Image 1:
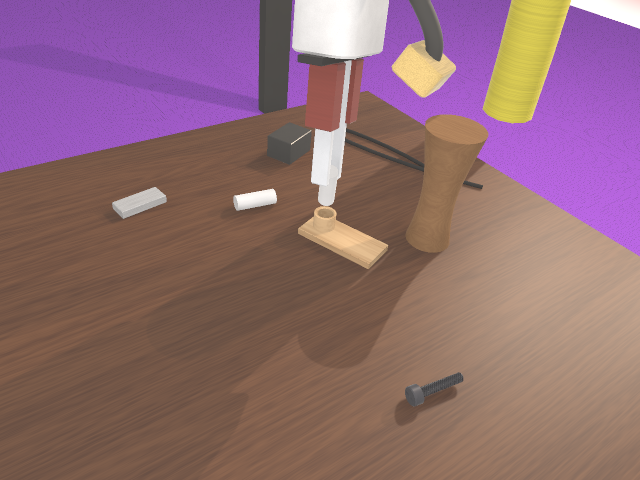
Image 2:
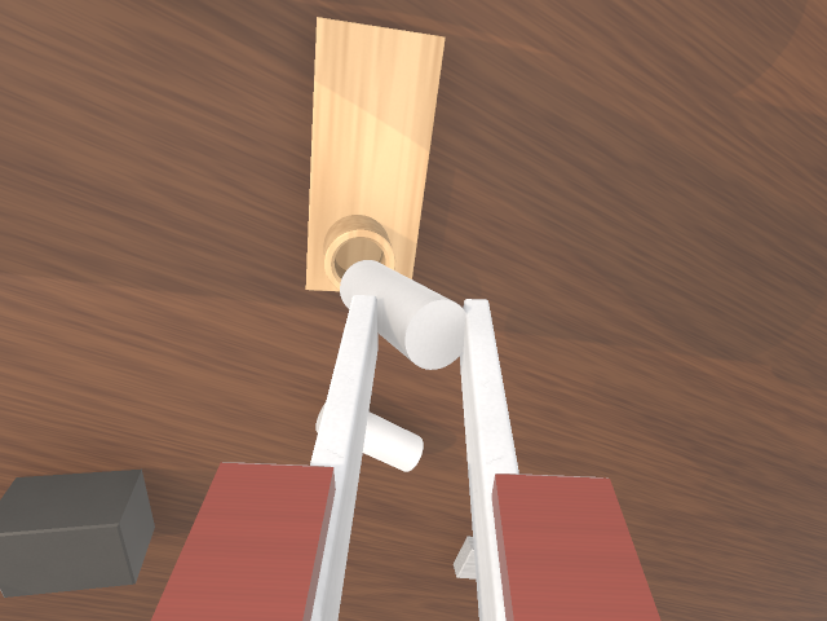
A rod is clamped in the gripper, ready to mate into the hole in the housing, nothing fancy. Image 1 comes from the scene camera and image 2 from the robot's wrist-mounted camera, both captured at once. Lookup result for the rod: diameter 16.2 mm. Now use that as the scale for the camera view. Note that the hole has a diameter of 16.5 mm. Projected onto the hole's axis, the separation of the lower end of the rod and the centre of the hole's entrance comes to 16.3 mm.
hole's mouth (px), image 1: (325, 212)
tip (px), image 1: (326, 199)
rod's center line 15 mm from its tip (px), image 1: (327, 190)
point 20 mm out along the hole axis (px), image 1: (327, 196)
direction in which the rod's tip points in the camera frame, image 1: [-0.08, 0.53, 0.84]
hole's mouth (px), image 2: (360, 264)
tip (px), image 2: (366, 287)
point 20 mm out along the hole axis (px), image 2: (365, 290)
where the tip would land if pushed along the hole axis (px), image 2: (362, 266)
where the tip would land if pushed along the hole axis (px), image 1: (324, 212)
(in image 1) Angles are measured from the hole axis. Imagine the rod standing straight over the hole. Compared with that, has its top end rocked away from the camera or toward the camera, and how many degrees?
Toward the camera, 18.7 degrees.
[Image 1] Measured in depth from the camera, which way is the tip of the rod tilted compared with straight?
Away from the camera
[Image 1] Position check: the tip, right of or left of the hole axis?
left
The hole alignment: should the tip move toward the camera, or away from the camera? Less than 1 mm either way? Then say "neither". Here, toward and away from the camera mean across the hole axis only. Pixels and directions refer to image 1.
neither
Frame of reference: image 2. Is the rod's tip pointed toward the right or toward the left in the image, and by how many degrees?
Toward the left, 17.7°
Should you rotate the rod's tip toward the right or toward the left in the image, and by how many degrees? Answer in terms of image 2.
Toward the right, 17.7°
